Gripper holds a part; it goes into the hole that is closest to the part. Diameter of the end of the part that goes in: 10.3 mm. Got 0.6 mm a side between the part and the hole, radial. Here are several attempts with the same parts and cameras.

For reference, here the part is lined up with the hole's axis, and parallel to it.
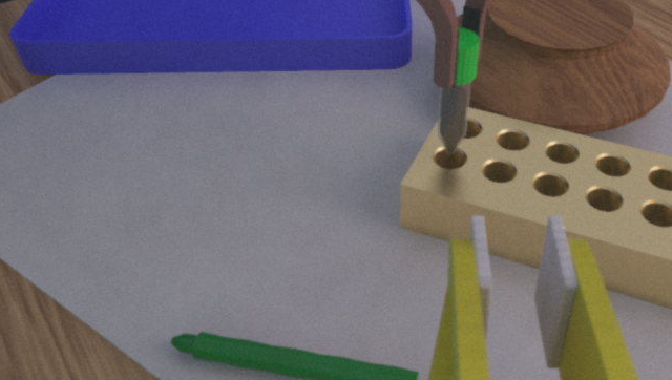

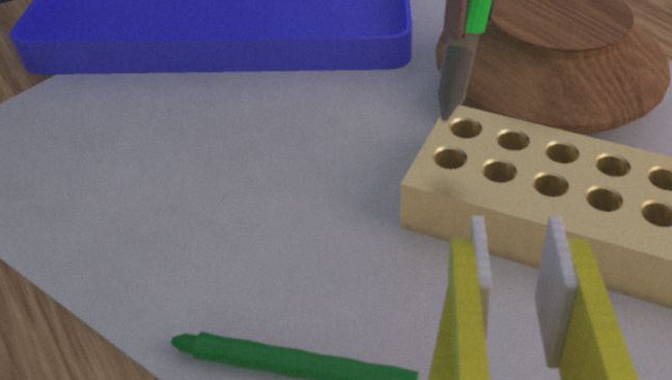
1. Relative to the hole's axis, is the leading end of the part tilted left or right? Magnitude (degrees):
Left, 8°
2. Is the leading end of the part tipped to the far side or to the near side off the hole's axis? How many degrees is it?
Near side, 16°
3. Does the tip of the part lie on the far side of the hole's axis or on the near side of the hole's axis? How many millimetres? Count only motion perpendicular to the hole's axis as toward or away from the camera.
Far side, 2 mm
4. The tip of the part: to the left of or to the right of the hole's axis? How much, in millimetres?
Left, 3 mm
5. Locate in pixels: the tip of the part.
x=444, y=121
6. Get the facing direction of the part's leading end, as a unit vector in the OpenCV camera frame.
[-0.18, 0.86, 0.48]
